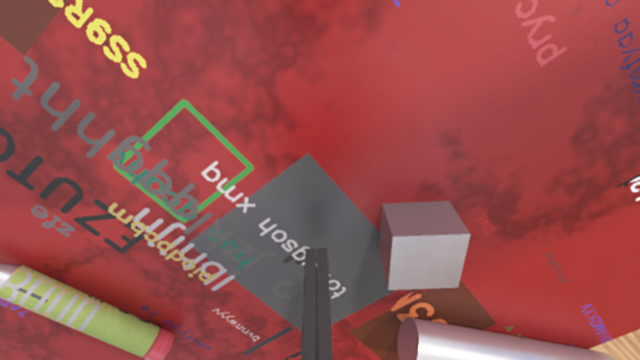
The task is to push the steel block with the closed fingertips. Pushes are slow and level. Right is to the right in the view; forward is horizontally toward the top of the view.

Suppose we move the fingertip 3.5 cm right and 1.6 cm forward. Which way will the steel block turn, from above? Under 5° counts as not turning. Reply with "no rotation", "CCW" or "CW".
CW

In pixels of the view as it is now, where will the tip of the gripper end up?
[410, 232]

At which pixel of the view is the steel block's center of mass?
[419, 244]

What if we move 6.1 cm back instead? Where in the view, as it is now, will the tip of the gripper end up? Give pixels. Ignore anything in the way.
[317, 357]

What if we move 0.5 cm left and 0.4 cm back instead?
[304, 273]
